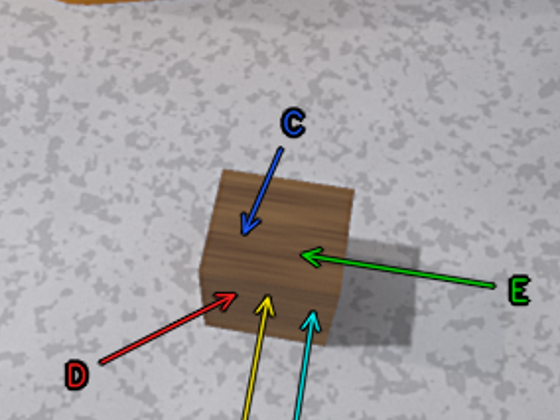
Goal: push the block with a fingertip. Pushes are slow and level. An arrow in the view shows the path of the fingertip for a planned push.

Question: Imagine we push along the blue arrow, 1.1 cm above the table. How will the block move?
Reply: It slides, and turns counterclockwise by about 15° (seen from above).
